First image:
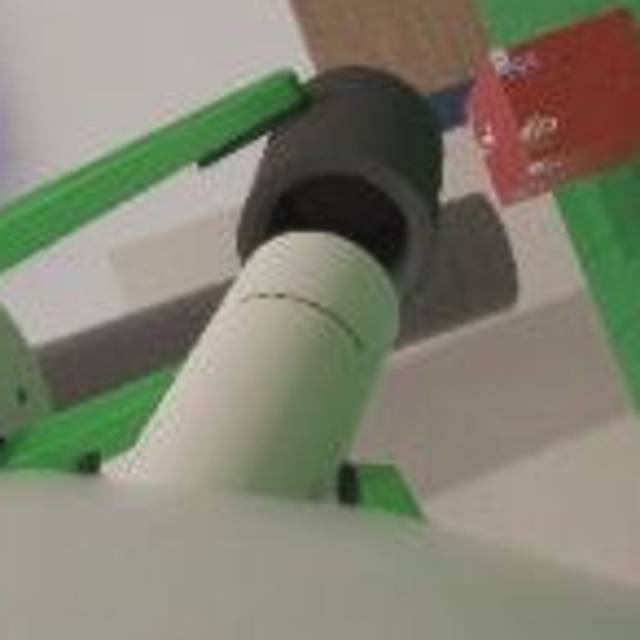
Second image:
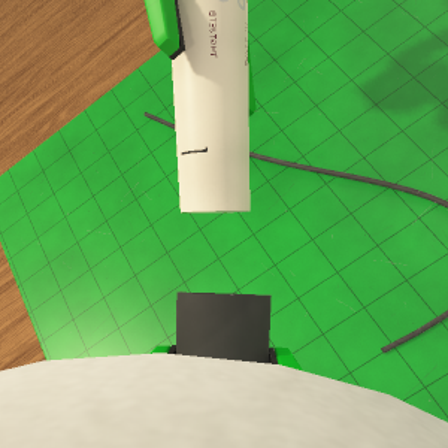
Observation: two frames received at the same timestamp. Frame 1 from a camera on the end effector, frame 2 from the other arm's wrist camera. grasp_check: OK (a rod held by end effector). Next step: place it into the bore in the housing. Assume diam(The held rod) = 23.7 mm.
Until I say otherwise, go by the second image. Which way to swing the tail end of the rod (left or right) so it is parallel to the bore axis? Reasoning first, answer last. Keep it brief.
Tip at [215, 212]
50 mm back along its center line: [209, 40]
If it were straight, that would be at [219, 51]
The difference has a component of 9.5 px left
At about 3.18 px/mm, that's 9.5 / 3.18 = 3.0 mm
Its tail end leans asin(3.0 / 50) = 3° that way, so its tip points right
So: right
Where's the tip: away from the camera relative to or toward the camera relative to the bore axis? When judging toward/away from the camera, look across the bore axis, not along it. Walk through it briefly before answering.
The second image: tip at [215, 212], bore at [224, 293]
The first image: tip at [318, 307], bore at [335, 248]
Let g be the gap along the axis, d the offset away from the second image's camera, and s the offset to the right in the second image
s ≈ -3.7 mm
In the second image it looks 27.6 mm out along the axis: 1.0 g + 0.01 d = 27.6
In the first image it looks -0.7 mm across the axis (right is positive): 0.7 d + 0.72 s = -0.7
Solving: g = 27.6 mm, d = 2.8 mm
So: away
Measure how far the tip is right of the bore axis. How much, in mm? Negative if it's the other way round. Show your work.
Tip at [215, 212], bore at [224, 293]
Gap along the axis ≈ 27.6 mm
Pushed straight in, it lands at [213, 293]
Its miss has a component of 10.7 px left
Scale that way ≈ 2.86 px/mm
Offset = 10.7 / 2.86 = 3.7 mm
So: -3.7
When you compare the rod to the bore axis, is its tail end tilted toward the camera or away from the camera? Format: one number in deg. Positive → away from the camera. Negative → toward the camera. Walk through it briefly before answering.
Tip at [215, 212]
50 mm back along its center line: [209, 40]
If it were straight, that would be at [219, 51]
The difference has a component of 12.8 px toward the camera
At about 1.79 px/mm, that's 12.8 / 1.79 = 7.2 mm
Its tail end leans asin(7.2 / 50) = 8° that way, so its tip points away from the camera
So: -8
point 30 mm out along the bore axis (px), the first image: [315, 344]
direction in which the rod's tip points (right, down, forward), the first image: [0.27, -0.63, 0.73]
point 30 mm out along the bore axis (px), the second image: [226, 203]
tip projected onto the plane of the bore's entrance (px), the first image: [337, 222]
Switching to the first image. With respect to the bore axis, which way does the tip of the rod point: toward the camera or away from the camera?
toward
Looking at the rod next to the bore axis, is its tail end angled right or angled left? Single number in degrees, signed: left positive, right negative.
8
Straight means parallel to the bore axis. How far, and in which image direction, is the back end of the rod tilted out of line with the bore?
8° to the left
